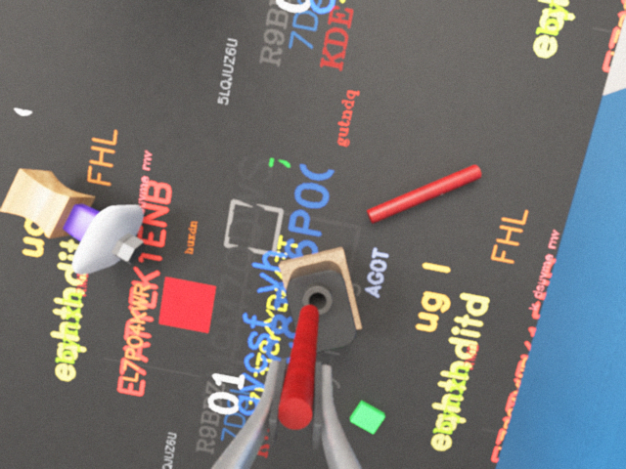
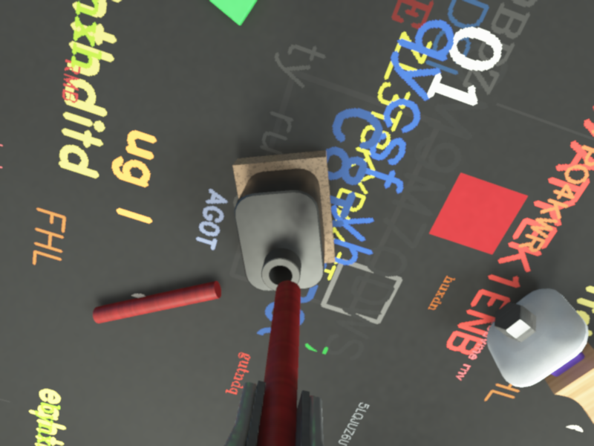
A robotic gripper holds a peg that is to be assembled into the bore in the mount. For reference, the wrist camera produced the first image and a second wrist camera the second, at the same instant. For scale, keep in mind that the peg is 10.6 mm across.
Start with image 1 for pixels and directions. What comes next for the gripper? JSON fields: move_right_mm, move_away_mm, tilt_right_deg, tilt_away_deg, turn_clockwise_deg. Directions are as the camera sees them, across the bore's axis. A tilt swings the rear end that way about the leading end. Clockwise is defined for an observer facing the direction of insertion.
{"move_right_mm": 4.4, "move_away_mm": -2.5, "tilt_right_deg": 2, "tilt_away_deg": -1, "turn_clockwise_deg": 0}
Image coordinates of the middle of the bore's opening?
(317, 301)
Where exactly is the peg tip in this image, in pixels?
(309, 313)
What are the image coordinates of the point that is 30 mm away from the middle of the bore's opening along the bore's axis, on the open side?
(317, 320)
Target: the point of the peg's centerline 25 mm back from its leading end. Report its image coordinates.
(306, 333)
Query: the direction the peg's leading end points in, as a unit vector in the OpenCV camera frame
[0.05, -0.14, 0.99]
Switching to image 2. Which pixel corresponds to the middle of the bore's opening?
(280, 275)
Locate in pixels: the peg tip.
(288, 291)
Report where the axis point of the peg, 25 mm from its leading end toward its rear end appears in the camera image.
(285, 329)
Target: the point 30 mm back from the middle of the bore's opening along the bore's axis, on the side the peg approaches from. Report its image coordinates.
(273, 316)
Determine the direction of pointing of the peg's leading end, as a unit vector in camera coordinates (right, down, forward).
[0.03, -0.41, 0.91]
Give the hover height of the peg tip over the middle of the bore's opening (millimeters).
15.1
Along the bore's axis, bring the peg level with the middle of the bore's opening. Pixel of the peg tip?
(291, 272)
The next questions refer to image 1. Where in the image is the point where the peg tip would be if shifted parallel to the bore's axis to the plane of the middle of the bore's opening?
(310, 304)
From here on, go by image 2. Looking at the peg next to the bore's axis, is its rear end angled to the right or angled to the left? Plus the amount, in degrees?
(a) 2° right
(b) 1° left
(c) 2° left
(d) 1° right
a
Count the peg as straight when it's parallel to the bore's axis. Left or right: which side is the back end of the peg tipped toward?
Right
